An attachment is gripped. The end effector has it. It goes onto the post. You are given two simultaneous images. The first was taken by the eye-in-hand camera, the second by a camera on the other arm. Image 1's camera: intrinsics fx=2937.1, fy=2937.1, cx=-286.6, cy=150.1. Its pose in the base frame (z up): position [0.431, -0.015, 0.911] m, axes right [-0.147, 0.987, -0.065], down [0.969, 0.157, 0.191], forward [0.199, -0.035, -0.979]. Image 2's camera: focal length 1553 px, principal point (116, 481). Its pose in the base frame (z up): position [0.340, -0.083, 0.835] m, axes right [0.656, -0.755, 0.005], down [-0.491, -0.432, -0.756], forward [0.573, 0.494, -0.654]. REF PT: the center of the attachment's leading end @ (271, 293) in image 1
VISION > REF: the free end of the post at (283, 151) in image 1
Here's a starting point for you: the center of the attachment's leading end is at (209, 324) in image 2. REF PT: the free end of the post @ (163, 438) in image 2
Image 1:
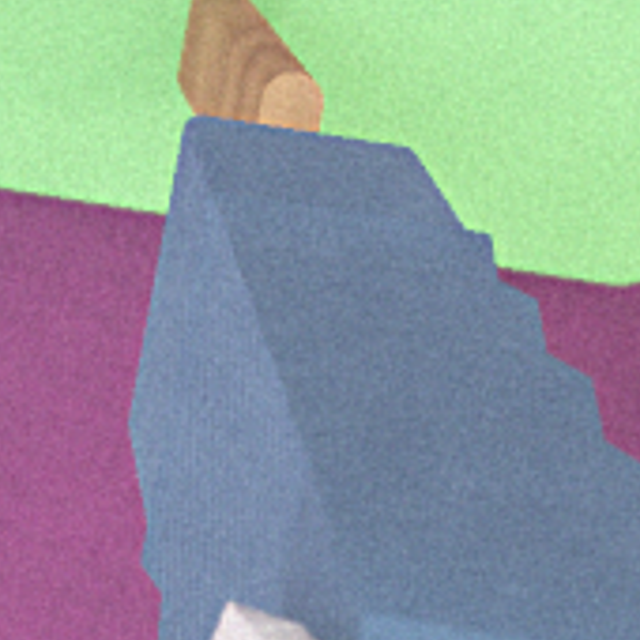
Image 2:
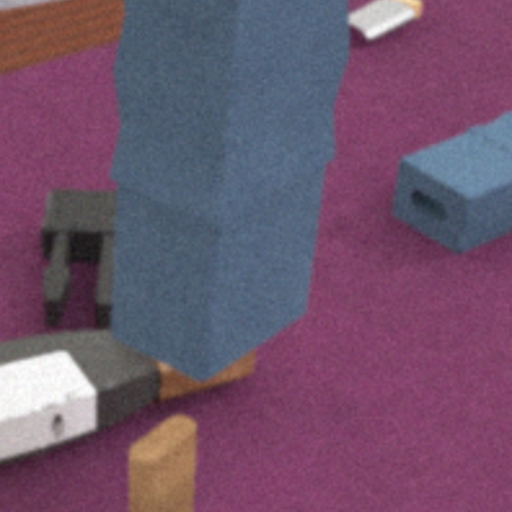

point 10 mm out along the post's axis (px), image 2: (165, 379)
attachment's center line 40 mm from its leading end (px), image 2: (235, 32)
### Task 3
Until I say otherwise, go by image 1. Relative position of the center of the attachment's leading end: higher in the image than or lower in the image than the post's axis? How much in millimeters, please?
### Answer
lower, 6.6 mm
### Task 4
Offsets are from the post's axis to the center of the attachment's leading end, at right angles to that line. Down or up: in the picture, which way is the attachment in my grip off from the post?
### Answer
down
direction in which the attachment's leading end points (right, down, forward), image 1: [0.08, -0.23, 0.97]
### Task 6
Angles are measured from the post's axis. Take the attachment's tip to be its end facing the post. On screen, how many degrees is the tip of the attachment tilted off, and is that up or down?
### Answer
2.5°, up
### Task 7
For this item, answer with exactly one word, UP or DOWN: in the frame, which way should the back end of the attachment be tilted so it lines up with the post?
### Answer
UP
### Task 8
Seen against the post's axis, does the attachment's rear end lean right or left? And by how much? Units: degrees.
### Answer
left, 0.6°
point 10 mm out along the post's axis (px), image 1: (301, 179)
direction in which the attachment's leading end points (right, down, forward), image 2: [-0.04, 0.78, 0.63]
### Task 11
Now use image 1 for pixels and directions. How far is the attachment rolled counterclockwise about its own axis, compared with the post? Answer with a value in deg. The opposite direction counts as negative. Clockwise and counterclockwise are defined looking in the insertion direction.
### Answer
+0.3
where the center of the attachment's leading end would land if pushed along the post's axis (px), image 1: (244, 241)
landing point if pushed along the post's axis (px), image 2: (204, 419)
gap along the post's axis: 15.8 mm
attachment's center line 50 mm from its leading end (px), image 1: (378, 572)
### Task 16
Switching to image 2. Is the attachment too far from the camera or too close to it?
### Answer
Too far from the camera, by 4.6 mm.
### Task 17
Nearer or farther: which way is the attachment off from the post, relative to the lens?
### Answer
Farther
